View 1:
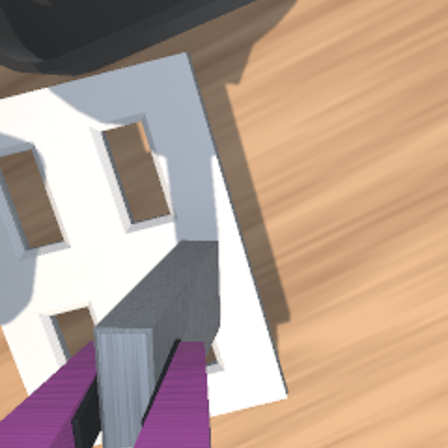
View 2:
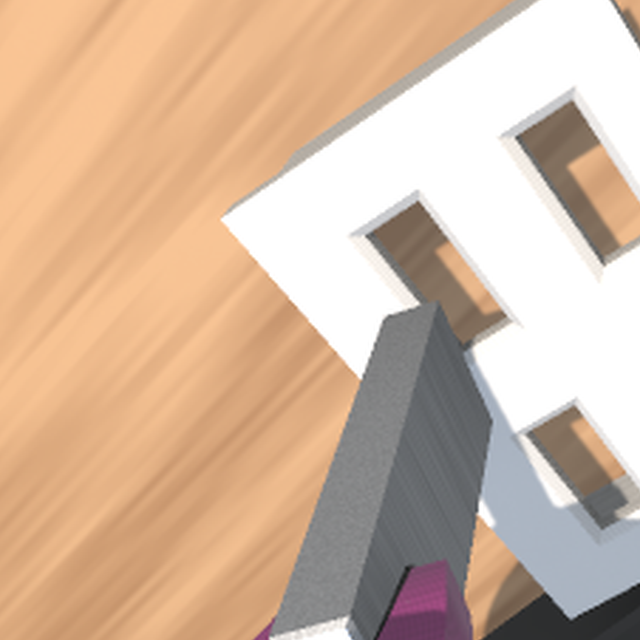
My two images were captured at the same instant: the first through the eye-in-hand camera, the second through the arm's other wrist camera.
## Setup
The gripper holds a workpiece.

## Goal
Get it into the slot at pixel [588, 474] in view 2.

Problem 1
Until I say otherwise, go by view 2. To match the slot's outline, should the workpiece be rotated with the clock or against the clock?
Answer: against
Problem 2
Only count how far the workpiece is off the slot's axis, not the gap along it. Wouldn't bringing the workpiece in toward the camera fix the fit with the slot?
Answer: No
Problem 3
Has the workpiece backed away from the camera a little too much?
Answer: No
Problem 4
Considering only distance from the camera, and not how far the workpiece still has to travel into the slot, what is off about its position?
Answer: It is too close to the camera
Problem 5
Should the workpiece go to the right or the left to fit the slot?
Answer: It should go to the right.
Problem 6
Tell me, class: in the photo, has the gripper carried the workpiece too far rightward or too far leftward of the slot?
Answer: It has carried it too far leftward.
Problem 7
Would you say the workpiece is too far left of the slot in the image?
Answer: Yes
